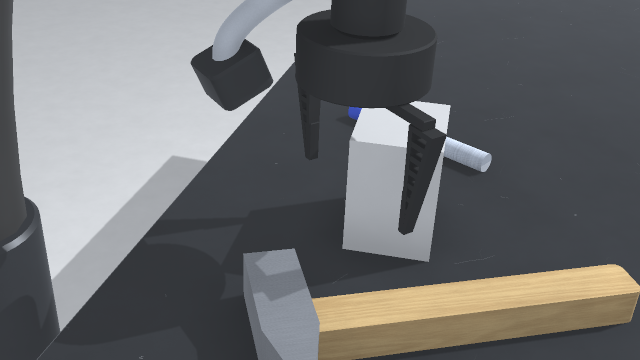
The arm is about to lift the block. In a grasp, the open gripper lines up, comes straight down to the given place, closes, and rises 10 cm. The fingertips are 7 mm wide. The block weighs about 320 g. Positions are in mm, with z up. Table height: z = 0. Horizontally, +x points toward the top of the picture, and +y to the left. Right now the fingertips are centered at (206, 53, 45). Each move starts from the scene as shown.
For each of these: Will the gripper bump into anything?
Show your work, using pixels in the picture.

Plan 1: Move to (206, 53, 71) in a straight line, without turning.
Path of the gripper's tip: (354, 191) to (357, 156)
Height above the table: 45 mm to 71 mm
Nothing is in the way.
Answer: No.

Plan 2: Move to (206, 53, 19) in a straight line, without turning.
Path of the gripper's tip: (354, 191) to (352, 224)
Height above the table: 45 mm to 19 mm
Nothing is in the way.
Answer: No.

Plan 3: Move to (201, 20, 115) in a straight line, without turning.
Path of the gripper's tip: (354, 191) to (418, 97)
Height above the table: 45 mm to 115 mm
Nothing is in the way.
Answer: No.
